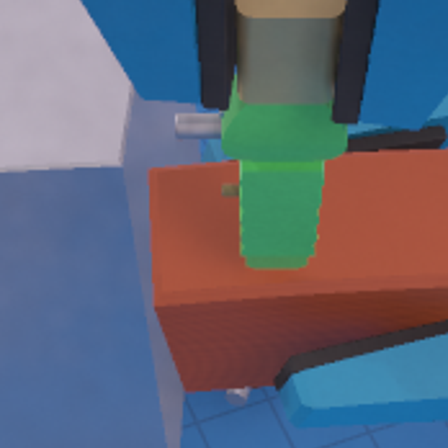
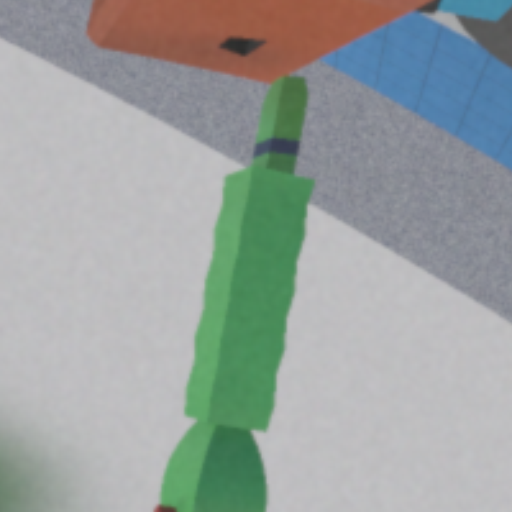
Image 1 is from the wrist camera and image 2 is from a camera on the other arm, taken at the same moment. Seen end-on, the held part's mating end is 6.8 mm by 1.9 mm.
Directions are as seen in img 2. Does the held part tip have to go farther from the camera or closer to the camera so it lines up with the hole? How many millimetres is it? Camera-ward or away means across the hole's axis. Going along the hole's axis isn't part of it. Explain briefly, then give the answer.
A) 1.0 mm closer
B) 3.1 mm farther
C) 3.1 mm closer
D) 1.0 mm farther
Img 2: tip at (286, 80), hole at (240, 45)
Img 1: tip at (276, 263), hole at (275, 236)
Let g be the gap along the axis, d the offset away from img 2's camera, and s the offset to the right in img 2
s ≈ 4.2 mm
In img 2 it looks 2.1 mm out along the axis: 0.98 g + 0.21 d = 2.1
In img 1 it looks -0.2 mm across the axis (right is positive): -0.98 d + 0.19 s = -0.2
Solving: g = 1.9 mm, d = 1.0 mm
=> A
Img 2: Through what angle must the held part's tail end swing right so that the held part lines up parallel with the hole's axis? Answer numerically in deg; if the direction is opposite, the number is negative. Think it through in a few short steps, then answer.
Tip at (286, 80)
30 mm back along its center line: (219, 448)
If it were straight, that would be at (215, 445)
The difference has a component of 4.9 px right
At about 12.57 px/mm, that's 4.9 / 12.57 = 0.4 mm
Its tail end leans asin(0.4 / 30) = 1° that way, so its tip points left
=> -1
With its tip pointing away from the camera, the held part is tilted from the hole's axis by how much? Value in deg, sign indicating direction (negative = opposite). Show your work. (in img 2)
Tip at (286, 80)
30 mm back along its center line: (219, 448)
If it were straight, that would be at (215, 445)
The difference has a component of 2.2 px closer to the camera
At about 1.39 px/mm, that's 2.2 / 1.39 = 1.6 mm
Its tail end leans asin(1.6 / 30) = 3° that way, so its tip points farther from the camera
=> 3
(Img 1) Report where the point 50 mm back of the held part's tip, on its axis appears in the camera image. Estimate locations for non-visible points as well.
(289, 19)
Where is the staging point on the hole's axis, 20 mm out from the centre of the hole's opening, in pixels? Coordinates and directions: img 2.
(191, 290)
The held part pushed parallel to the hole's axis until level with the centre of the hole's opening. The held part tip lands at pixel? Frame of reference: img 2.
(291, 57)
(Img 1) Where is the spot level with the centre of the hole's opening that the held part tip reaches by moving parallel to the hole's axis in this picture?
(276, 269)
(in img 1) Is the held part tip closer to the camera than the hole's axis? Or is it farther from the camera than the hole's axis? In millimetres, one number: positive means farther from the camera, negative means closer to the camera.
-4.3
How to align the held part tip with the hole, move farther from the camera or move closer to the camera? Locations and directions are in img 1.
Farther
